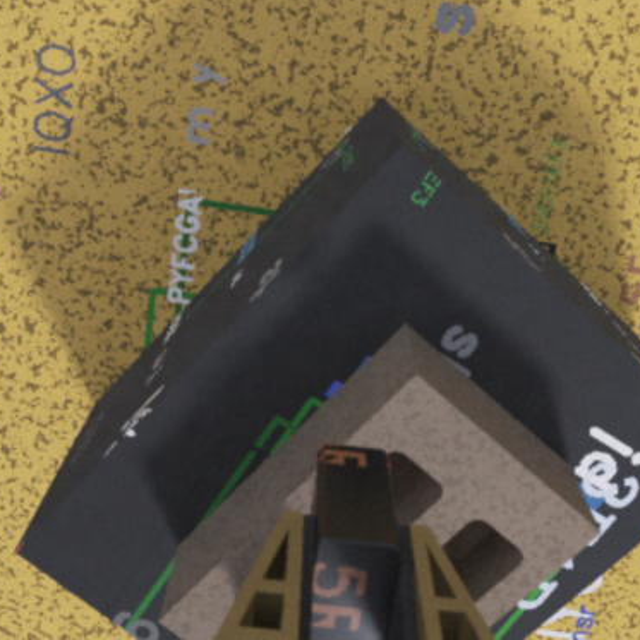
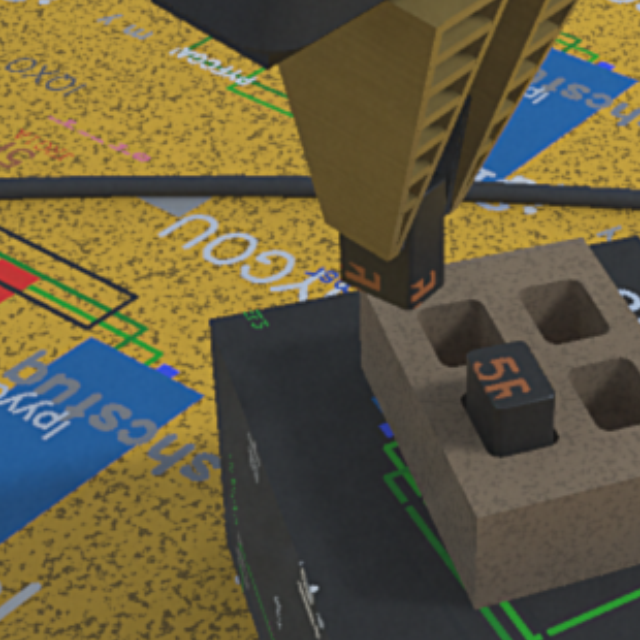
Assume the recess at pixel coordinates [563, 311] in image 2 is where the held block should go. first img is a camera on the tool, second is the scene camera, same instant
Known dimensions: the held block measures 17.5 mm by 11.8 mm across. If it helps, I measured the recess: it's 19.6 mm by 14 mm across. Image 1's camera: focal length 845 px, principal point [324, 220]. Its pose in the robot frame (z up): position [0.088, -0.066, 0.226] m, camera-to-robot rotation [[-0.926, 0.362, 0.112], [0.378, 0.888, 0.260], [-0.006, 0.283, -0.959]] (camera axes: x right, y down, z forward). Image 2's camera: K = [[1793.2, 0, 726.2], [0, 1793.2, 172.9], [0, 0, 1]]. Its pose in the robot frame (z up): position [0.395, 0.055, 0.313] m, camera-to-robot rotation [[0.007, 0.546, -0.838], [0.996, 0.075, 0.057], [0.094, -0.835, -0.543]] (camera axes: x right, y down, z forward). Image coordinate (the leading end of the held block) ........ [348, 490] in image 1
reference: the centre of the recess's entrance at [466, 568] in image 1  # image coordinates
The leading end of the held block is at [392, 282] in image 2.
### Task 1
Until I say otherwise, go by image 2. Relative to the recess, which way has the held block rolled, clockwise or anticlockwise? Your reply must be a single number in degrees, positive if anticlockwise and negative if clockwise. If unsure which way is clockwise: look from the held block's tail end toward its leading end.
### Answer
36

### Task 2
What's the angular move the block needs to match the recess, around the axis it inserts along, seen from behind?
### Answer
36 degrees clockwise

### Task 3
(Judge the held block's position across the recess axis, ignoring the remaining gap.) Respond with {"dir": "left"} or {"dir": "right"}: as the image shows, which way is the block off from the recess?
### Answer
{"dir": "left"}

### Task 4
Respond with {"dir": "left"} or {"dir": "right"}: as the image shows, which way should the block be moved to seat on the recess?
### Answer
{"dir": "right"}

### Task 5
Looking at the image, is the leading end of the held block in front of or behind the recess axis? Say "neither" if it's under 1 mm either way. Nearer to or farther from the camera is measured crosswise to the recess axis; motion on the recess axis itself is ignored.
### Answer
In front

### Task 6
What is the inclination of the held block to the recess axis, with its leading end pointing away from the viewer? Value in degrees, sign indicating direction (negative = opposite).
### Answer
0

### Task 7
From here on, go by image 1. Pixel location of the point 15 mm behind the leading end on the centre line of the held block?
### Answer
[350, 549]

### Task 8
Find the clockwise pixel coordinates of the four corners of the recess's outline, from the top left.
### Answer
[404, 578], [477, 514], [529, 557], [456, 619]

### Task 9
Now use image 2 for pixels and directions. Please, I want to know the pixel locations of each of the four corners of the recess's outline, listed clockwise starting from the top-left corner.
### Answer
[514, 289], [577, 277], [614, 332], [548, 347]

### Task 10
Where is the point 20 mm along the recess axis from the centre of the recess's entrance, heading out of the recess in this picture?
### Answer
[568, 230]

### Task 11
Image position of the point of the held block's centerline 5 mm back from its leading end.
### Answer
[392, 261]

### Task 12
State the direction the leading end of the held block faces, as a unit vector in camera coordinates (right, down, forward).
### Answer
[-0.09, 0.83, 0.54]

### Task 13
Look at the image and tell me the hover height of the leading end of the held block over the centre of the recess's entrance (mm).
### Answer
13

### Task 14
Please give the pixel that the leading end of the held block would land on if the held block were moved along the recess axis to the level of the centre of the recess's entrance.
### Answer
[392, 335]

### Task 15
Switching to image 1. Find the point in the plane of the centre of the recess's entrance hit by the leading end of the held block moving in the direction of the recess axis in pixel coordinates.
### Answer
[346, 448]
